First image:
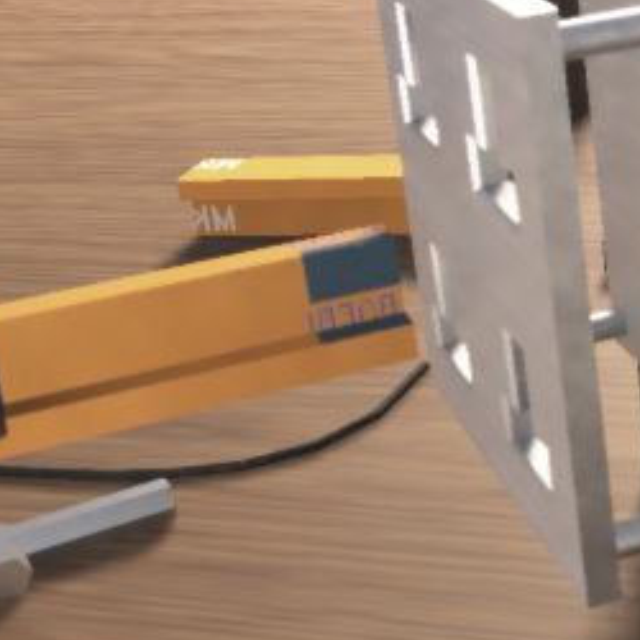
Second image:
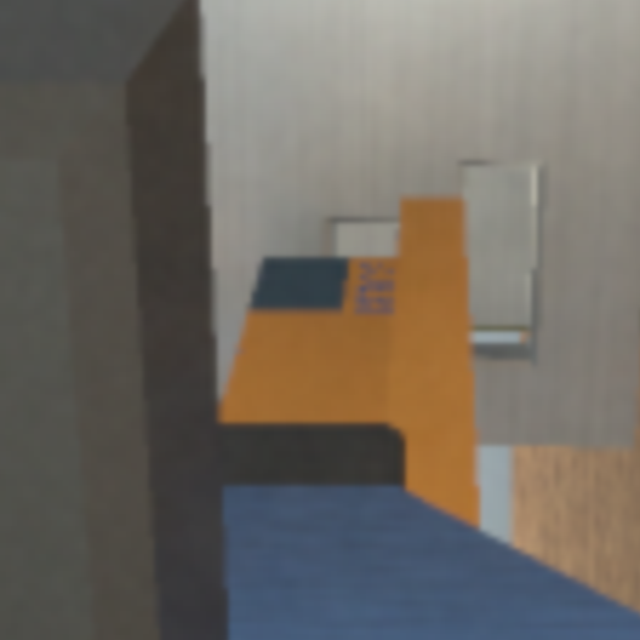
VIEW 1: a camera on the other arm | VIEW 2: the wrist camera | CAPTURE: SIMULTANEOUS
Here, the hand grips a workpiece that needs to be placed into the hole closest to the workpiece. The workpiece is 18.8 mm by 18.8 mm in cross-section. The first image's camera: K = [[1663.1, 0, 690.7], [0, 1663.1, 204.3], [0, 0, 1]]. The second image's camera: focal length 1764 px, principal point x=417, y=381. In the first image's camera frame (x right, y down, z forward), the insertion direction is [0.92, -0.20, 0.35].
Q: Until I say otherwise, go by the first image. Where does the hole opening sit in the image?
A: x=446, y=311
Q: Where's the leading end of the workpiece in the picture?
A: x=396, y=284
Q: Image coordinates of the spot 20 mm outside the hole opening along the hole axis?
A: x=325, y=339
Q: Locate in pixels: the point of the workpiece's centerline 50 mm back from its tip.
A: x=73, y=356
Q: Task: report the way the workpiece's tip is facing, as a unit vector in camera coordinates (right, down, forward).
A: [0.92, -0.20, 0.35]
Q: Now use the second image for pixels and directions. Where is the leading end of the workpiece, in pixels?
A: x=363, y=292
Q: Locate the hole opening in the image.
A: x=432, y=266
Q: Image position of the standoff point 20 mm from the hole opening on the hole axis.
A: x=431, y=340
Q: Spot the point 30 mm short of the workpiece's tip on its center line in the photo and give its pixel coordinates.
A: x=349, y=421
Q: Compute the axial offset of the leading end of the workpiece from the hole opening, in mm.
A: 7.3 mm
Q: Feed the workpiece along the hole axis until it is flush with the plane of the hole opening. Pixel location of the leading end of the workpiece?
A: x=366, y=267
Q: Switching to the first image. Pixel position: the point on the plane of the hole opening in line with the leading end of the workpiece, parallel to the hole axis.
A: x=440, y=274
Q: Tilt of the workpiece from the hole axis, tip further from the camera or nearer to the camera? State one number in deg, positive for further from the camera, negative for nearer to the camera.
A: 0
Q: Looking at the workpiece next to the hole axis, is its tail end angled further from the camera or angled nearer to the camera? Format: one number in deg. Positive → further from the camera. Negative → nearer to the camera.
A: 0
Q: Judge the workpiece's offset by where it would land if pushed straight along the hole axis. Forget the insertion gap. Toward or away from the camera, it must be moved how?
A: Away from the camera
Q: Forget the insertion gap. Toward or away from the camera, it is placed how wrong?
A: Too much toward the camera
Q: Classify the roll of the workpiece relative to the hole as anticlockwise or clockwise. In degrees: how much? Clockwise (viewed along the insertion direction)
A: Anticlockwise, 1 deg
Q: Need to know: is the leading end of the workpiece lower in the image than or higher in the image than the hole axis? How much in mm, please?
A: Higher, 6.1 mm
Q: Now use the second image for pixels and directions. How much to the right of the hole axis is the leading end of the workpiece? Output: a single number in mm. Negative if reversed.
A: -6.5
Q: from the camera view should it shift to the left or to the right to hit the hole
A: to the right
